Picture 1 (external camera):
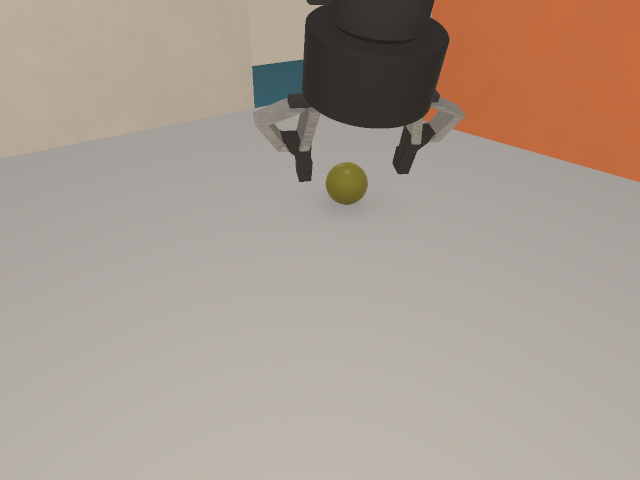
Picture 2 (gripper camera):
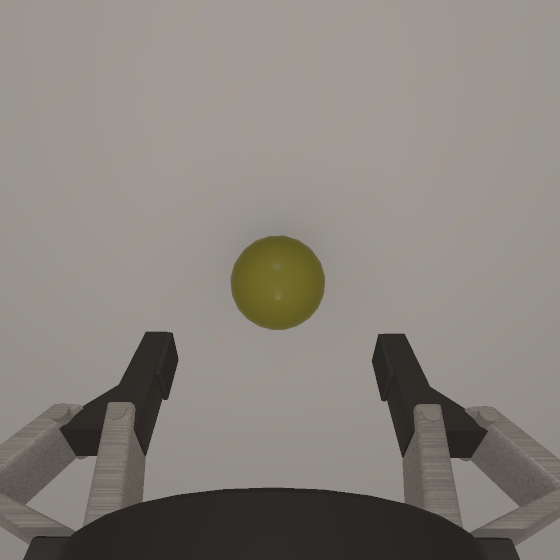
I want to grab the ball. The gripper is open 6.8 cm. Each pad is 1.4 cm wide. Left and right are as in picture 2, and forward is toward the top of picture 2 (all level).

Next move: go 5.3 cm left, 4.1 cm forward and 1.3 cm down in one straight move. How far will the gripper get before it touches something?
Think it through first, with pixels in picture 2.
Path of the gripper's tip: (275, 346) to (114, 220)
Height above the table: 3.4 cm to 2.1 cm
After 2.7 cm, a finger hits the ball at (314, 301).
Answer: About 2.7 cm
